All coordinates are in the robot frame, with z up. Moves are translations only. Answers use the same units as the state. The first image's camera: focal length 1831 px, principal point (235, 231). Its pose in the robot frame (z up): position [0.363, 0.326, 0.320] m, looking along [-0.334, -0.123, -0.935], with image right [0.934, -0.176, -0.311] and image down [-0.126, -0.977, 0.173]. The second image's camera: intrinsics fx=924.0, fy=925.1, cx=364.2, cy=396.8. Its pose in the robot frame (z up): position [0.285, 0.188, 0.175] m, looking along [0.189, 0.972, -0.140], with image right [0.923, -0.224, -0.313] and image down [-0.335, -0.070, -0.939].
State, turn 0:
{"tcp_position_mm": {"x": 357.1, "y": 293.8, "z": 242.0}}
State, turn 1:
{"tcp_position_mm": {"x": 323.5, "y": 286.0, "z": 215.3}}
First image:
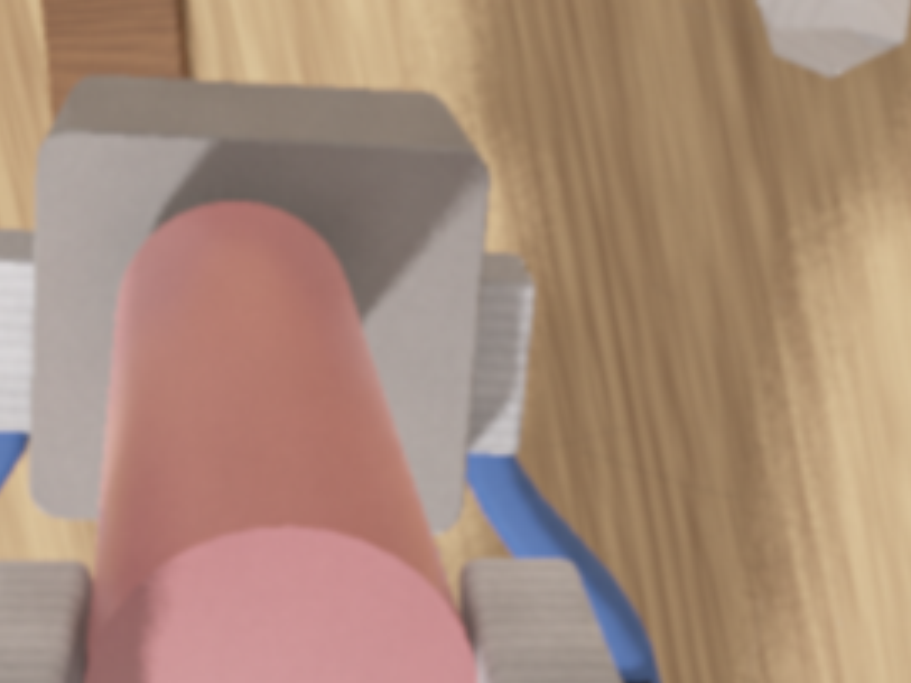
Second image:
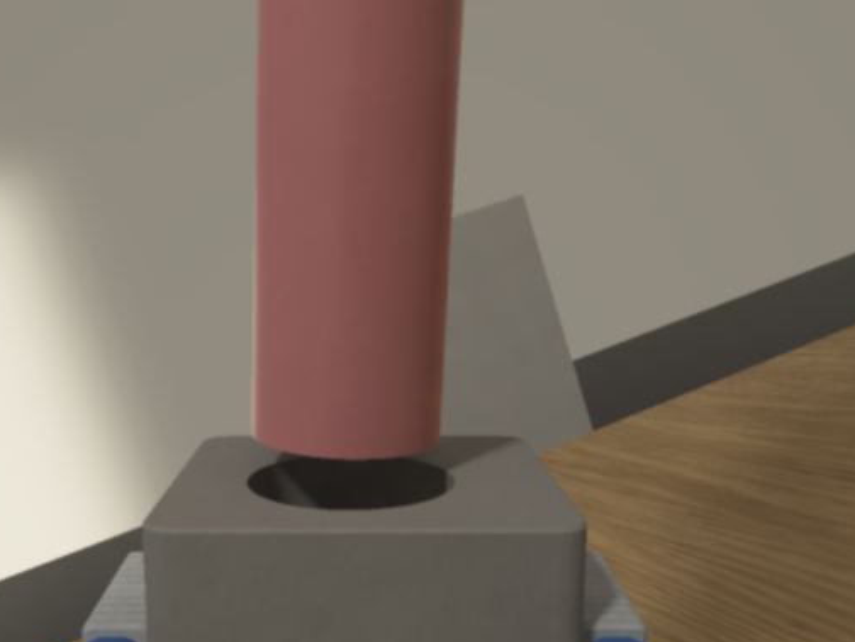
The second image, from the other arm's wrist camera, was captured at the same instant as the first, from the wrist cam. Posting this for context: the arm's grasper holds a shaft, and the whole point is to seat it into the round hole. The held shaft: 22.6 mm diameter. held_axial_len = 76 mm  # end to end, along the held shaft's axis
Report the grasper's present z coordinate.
215.3 mm
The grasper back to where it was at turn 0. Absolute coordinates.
{"x": 357.1, "y": 293.8, "z": 242.0}
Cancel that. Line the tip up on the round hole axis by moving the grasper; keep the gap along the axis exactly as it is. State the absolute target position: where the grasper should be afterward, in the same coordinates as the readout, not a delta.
{"x": 322.7, "y": 280.2, "z": 214.9}
